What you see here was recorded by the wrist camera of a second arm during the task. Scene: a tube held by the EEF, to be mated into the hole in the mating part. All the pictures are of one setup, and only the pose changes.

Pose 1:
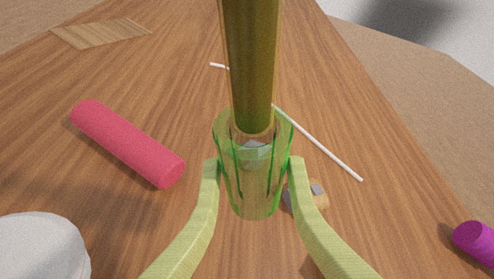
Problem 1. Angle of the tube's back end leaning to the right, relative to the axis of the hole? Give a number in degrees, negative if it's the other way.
0
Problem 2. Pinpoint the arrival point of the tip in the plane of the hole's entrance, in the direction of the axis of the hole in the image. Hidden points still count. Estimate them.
(252, 125)

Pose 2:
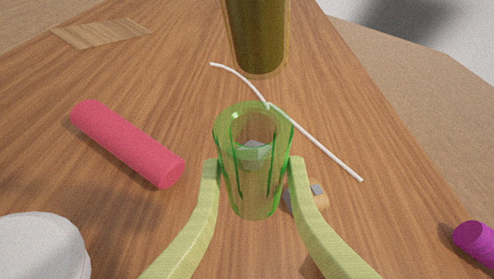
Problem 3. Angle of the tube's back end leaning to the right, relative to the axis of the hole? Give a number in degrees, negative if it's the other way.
-5
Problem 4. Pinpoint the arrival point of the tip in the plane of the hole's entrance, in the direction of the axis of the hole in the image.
(259, 126)

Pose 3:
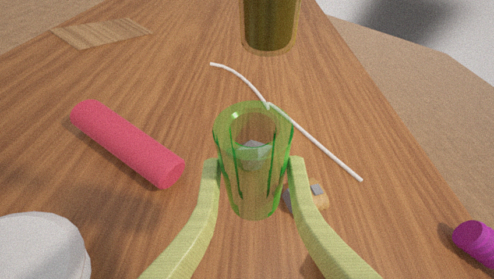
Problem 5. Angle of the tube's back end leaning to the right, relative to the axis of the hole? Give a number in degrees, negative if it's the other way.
0
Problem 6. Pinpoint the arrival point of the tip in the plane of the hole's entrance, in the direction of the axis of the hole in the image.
(264, 117)

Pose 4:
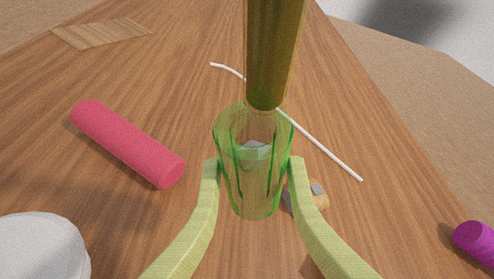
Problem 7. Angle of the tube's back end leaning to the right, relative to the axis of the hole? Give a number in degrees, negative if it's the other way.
3
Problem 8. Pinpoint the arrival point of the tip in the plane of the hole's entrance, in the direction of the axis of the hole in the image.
(263, 118)

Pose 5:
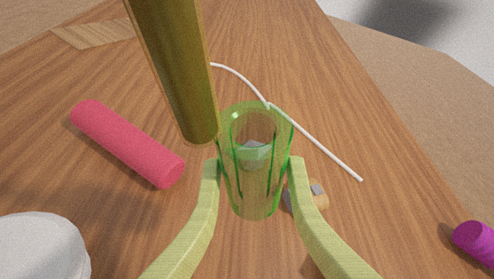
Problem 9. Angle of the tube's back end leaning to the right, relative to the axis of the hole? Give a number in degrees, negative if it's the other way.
0
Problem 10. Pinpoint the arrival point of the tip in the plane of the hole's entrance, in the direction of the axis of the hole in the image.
(201, 134)

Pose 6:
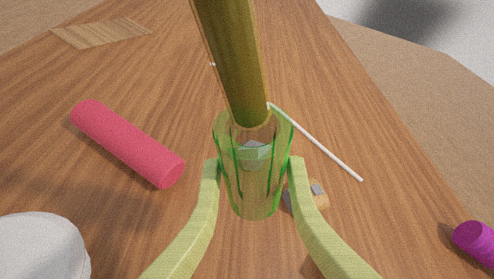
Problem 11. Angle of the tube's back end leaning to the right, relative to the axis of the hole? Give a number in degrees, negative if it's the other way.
-10
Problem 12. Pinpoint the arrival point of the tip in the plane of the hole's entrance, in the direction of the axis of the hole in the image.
(252, 121)

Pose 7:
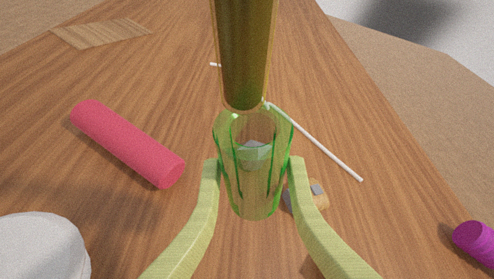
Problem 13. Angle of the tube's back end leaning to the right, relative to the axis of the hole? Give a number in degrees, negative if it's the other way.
3
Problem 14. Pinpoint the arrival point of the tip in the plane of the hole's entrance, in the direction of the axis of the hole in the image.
(244, 120)

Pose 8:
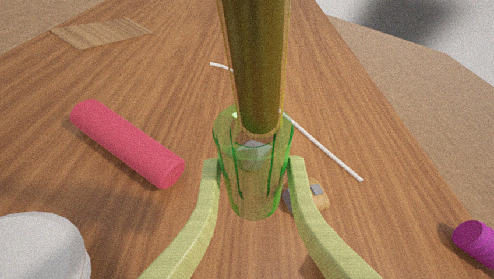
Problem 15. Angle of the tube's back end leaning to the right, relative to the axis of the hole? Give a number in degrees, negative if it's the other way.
-3
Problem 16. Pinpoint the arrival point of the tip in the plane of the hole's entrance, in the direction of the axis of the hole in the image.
(259, 131)
